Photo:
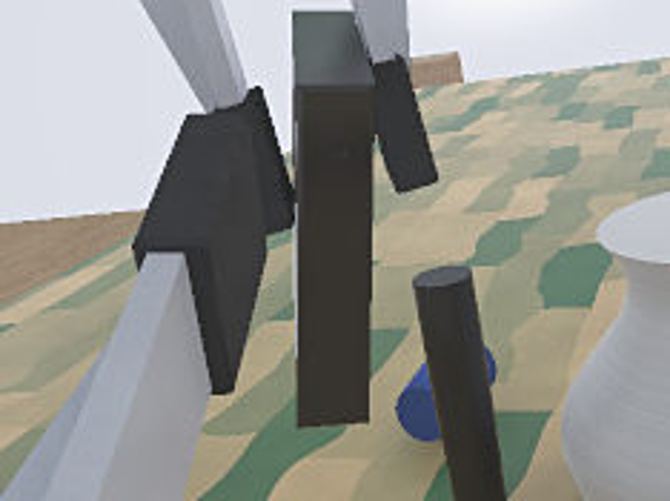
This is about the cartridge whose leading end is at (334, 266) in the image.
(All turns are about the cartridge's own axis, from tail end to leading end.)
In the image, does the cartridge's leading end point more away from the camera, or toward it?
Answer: Toward
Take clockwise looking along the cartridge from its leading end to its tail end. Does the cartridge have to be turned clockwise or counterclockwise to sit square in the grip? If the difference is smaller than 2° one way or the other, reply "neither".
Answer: Counterclockwise
